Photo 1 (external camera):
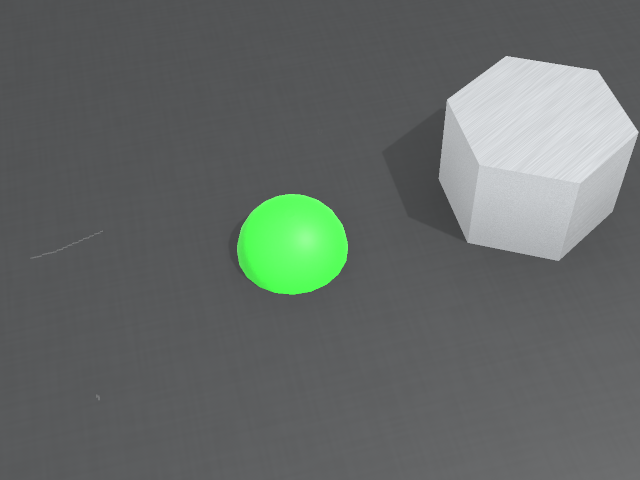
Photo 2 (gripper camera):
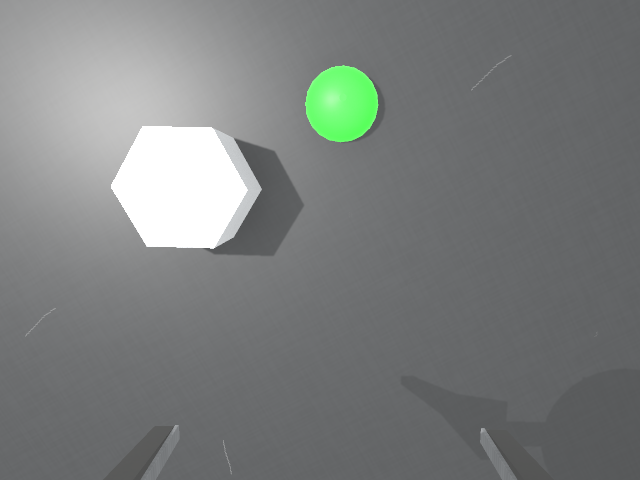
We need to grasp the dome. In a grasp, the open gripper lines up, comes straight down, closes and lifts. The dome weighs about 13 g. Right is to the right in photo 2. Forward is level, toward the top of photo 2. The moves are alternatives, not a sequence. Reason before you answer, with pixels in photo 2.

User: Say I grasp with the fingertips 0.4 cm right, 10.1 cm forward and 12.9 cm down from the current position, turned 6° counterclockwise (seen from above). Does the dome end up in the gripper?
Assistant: Open fingertips: (262, 141) and (412, 123)
Their height above the table: 1.2 cm
Way in: clear.
The fingers overlap it by 0.4 cm from their tips.
They only catch its edge, so the first finger pushes it aside.
Answer: No.

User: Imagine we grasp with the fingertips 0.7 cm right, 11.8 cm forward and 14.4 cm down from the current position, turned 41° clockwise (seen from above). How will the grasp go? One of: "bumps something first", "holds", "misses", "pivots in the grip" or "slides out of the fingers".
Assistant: Open fingertips: (285, 58) and (394, 154)
Their height above the table: -0.3 cm
Way in: a finger hits the table at (397, 151).
Answer: bumps something first

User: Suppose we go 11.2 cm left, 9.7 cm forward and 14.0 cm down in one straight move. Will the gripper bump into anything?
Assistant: Path of the gripper's tip: (328, 433) to (146, 142)
Height above the table: 14.1 cm to 0.1 cm
After 16.2 cm, a finger hits the hexagonal solid steel block at (241, 180).
Answer: Yes
